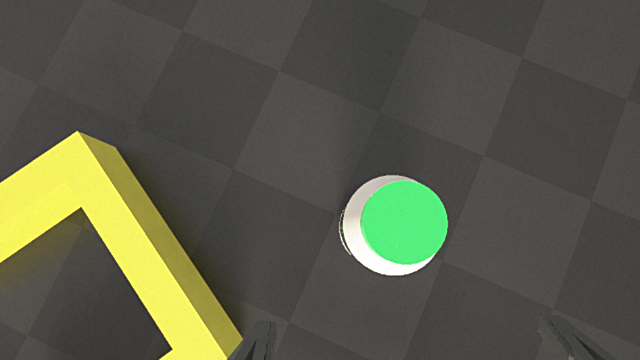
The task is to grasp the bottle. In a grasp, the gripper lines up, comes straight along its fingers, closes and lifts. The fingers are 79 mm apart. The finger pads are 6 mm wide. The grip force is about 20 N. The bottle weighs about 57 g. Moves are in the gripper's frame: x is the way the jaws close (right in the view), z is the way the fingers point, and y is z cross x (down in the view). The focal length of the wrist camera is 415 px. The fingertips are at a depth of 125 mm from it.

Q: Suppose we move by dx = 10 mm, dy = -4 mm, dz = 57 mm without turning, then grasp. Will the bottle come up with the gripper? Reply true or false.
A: true
